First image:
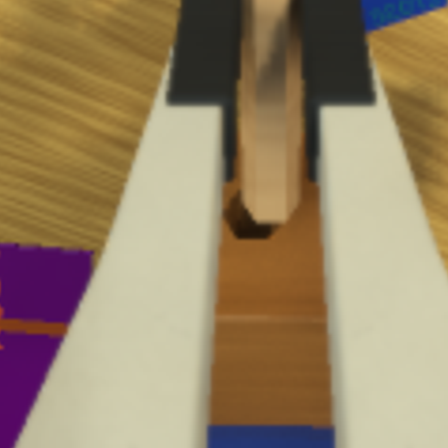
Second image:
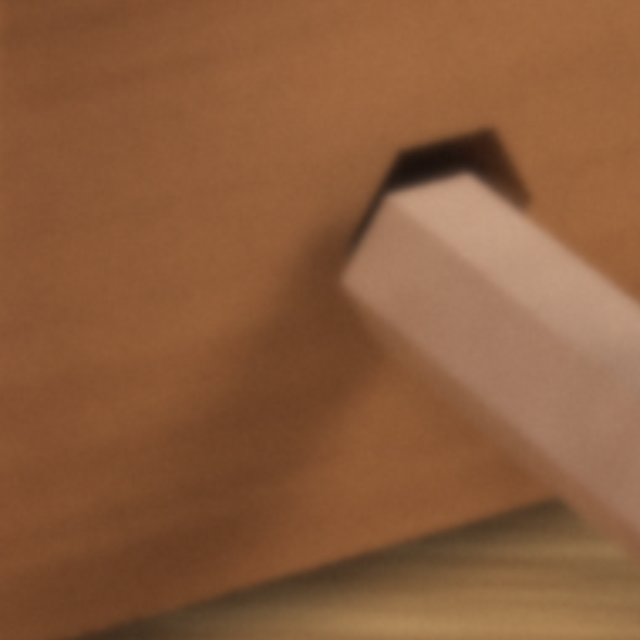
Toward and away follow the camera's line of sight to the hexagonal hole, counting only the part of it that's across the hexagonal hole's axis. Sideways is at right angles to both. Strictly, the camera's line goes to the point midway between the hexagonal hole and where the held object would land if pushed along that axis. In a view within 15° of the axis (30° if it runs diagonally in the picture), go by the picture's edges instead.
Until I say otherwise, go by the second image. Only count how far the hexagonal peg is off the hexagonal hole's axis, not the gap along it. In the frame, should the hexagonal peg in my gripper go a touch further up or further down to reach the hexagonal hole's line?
up
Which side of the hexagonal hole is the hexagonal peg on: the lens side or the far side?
the lens side
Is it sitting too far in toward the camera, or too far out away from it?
Too far in toward the camera
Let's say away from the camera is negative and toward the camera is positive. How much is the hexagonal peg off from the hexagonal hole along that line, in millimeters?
+2 mm
